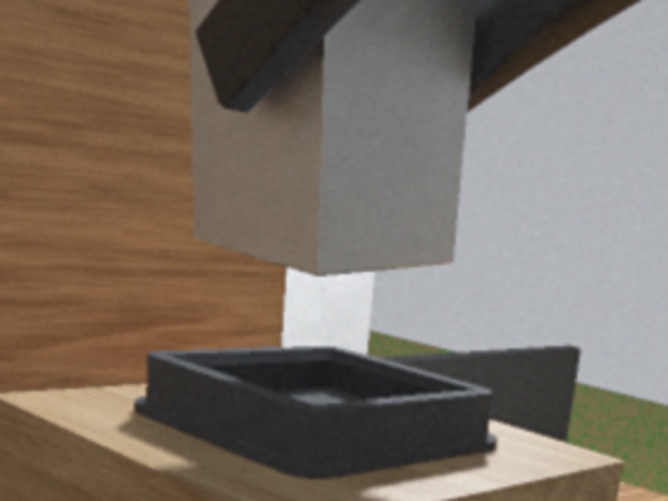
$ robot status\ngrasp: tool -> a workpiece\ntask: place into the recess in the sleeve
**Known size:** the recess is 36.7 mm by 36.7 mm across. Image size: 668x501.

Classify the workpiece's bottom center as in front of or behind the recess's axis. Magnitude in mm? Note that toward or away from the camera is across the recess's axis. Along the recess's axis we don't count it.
Unclear from this view: somewhere between 3.0 mm in front and 7.0 mm behind. I'd look again from closer, or from another side.

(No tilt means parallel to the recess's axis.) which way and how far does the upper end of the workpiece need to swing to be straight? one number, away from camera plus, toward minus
+6°
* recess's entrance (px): [324, 372]
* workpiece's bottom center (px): [325, 252]
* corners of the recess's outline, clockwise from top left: [181, 356], [331, 350], [462, 388], [315, 401]
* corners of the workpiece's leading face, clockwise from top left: [198, 240], [332, 232], [449, 263], [317, 277]
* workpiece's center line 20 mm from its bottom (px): [329, 133]
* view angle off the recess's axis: 79°
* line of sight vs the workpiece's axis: 80°
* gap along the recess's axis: 21.4 mm
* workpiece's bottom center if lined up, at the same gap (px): [333, 254]
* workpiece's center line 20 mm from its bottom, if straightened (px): [334, 133]
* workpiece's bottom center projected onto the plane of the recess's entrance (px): [316, 370]
